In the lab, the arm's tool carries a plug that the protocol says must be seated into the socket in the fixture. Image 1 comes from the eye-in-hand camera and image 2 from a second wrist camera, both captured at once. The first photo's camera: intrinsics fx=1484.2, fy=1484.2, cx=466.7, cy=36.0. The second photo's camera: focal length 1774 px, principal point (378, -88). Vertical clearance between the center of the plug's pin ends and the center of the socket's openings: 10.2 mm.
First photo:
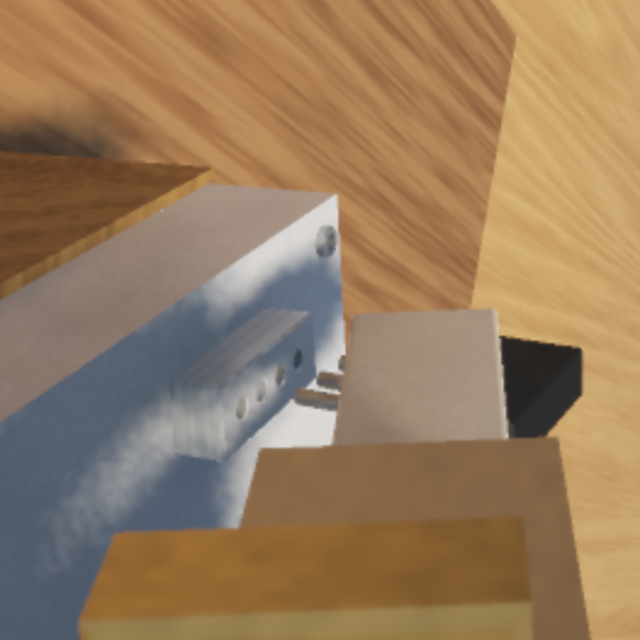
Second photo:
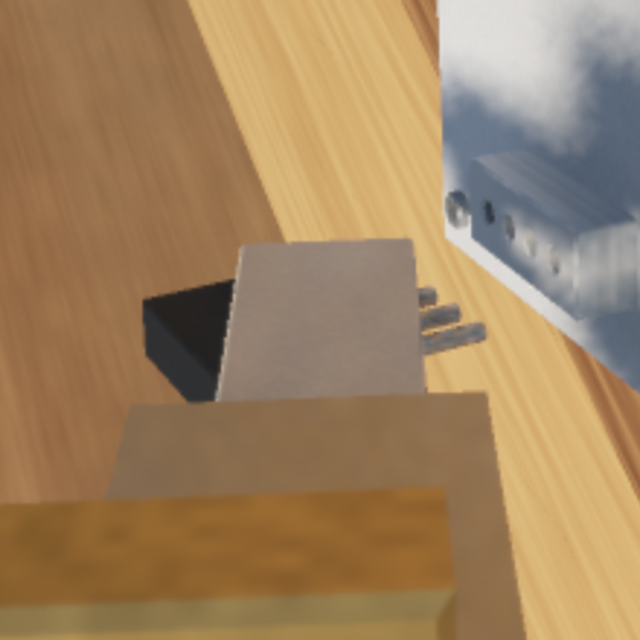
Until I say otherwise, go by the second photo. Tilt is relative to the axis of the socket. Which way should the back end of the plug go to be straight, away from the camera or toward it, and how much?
Away from the camera, 4.2 degrees.
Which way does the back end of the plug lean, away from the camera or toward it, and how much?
Toward the camera, 4.2 degrees.
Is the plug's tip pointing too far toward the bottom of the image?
No
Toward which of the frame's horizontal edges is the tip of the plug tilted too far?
Toward the top edge
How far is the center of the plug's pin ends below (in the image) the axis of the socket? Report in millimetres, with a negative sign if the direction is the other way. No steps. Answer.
+5.3
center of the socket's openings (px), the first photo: (272, 383)
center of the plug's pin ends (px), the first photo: (331, 371)
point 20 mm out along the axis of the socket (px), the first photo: (417, 402)
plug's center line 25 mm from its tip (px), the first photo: (519, 402)
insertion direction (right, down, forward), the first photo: [-0.94, -0.04, 0.35]
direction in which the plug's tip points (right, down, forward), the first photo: [-0.90, -0.05, 0.42]
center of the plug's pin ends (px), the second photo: (444, 303)
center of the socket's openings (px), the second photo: (518, 235)
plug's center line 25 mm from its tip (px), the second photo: (217, 359)
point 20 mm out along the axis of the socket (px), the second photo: (342, 269)
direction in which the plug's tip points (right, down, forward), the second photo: [0.89, -0.12, 0.44]
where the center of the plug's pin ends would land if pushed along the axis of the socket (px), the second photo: (533, 285)
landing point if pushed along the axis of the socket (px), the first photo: (257, 361)
